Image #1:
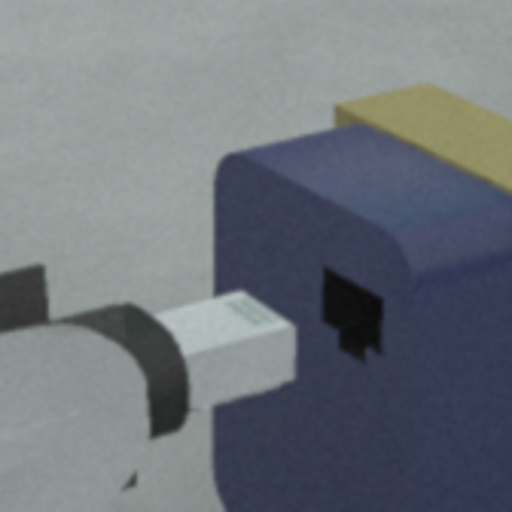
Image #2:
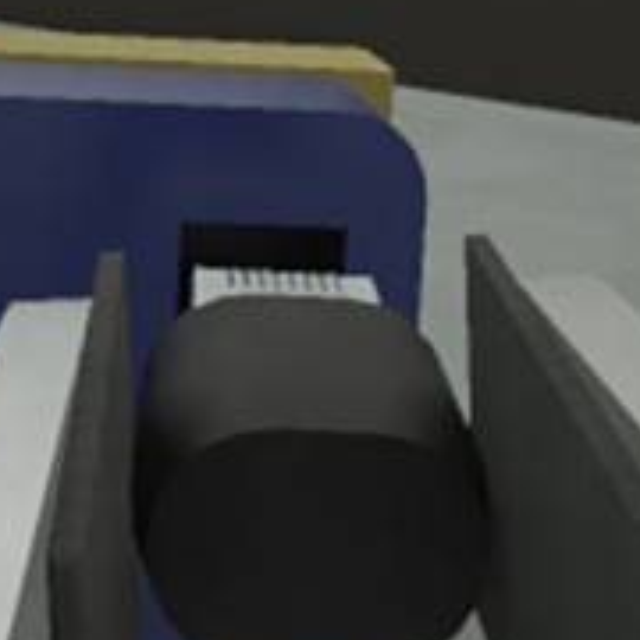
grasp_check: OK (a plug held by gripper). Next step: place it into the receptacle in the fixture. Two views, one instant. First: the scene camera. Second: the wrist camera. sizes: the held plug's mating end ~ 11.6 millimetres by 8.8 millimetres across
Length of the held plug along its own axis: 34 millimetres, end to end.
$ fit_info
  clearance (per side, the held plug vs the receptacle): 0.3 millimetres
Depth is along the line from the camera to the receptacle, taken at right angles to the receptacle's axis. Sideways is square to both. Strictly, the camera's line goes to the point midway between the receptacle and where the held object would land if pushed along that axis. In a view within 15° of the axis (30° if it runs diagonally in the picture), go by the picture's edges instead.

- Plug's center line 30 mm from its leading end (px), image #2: (312, 514)
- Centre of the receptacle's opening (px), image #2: (261, 273)
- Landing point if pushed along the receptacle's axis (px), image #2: (259, 276)
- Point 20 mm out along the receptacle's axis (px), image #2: (299, 356)
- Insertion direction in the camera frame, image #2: [-0.12, -0.03, 0.99]
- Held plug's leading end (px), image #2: (279, 321)

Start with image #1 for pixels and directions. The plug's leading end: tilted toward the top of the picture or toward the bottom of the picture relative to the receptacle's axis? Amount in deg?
0°
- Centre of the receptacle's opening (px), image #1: (352, 310)
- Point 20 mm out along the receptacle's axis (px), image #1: (209, 349)

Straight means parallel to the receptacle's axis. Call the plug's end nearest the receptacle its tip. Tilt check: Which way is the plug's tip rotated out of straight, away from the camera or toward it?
The tip is rotated 5° toward the camera.

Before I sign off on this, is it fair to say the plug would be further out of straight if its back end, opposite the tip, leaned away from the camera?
Yes
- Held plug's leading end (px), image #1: (269, 334)
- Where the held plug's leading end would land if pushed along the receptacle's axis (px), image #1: (351, 311)
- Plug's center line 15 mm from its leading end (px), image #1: (154, 366)
